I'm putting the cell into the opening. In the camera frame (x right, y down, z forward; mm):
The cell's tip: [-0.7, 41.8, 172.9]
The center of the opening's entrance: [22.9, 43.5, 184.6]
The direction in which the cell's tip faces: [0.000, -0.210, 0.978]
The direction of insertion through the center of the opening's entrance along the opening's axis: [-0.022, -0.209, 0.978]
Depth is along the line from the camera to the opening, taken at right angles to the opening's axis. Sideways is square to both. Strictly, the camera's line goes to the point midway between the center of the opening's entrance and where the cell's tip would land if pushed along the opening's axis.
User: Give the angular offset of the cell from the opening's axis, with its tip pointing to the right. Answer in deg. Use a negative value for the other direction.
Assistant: 1
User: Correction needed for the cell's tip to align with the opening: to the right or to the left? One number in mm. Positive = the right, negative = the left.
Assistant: 23
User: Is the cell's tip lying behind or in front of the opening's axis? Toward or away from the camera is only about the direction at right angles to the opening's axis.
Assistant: in front
